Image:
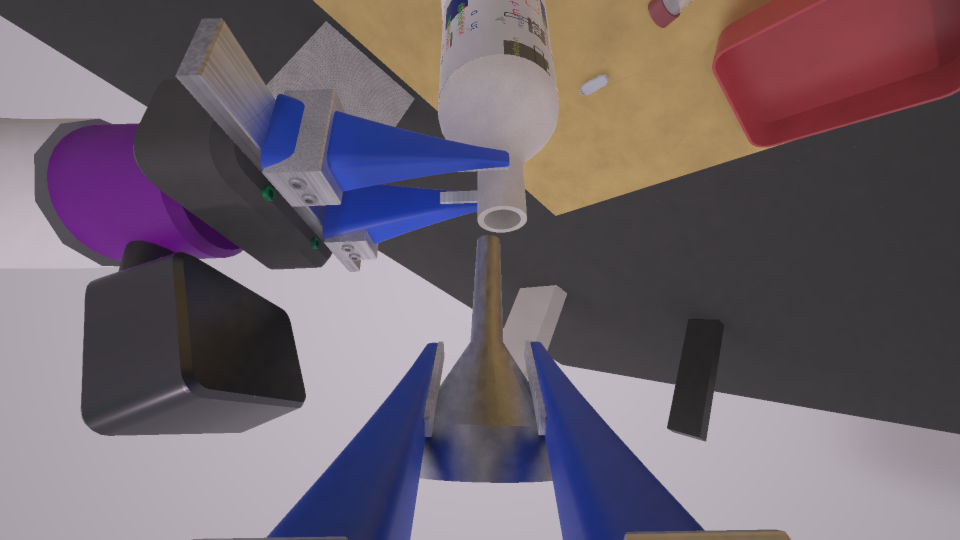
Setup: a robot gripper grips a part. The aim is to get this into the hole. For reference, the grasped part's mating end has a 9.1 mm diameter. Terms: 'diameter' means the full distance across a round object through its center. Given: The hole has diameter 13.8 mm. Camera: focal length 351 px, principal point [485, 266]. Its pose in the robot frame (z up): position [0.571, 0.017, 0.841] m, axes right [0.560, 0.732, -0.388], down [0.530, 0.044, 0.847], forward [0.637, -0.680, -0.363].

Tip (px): [488, 241]
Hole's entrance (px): [502, 220]
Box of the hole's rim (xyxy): [483, 209, 520, 229]
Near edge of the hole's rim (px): [502, 209]
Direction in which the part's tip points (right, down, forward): [0.02, -0.89, 0.45]
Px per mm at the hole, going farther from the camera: 1.4
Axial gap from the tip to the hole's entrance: 16 mm
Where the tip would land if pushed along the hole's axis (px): [487, 199]
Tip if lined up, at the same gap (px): [503, 258]

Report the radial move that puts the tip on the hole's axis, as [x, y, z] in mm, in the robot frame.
[13.5, -3.9, -1.9]

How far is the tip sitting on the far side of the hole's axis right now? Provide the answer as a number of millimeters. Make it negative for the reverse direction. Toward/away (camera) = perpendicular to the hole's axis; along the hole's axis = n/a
-13

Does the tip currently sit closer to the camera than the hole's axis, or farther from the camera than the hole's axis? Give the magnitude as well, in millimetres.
13 mm closer

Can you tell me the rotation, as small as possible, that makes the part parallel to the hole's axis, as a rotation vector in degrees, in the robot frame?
[0, 3, -1]

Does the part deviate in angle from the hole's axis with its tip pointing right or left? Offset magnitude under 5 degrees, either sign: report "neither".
neither

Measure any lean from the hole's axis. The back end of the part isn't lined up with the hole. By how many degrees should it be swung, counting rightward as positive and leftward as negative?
+2°

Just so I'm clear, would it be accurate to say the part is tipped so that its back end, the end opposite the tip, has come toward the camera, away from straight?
Yes

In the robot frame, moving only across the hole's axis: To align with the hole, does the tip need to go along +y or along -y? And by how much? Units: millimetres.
4 mm -y
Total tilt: 3 degrees
